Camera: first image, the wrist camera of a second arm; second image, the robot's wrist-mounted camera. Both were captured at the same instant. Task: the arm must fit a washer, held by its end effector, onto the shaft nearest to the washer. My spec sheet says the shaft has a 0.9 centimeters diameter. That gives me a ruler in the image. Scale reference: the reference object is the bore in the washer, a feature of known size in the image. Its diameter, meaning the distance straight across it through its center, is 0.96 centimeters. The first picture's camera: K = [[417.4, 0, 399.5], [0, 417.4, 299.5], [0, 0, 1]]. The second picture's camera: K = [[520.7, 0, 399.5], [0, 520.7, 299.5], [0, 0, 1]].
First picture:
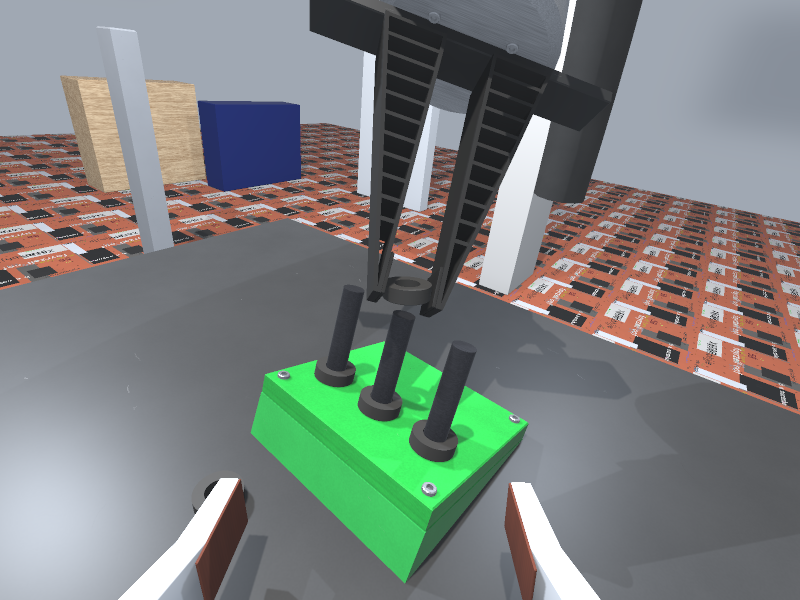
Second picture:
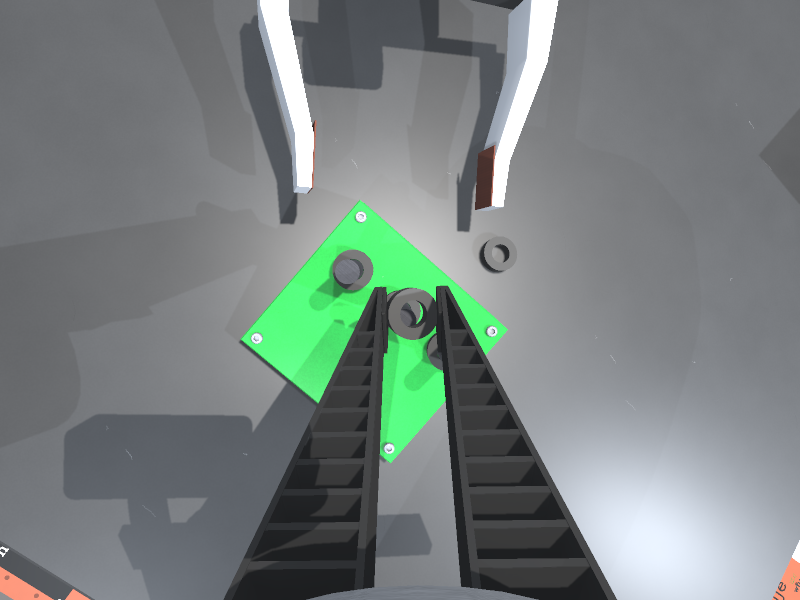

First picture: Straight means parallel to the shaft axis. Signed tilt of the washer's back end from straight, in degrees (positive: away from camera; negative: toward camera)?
-2°
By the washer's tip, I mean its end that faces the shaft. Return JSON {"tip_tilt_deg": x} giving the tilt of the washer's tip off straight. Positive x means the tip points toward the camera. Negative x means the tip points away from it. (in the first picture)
{"tip_tilt_deg": -2}
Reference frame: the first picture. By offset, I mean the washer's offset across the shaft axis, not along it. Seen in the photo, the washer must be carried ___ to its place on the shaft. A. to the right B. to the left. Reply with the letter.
A
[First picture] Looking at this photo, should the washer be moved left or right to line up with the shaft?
It should be moved right.
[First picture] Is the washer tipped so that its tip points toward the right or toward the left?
Its tip points toward the right.
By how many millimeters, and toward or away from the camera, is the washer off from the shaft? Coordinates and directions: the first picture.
4.1 mm toward the camera.
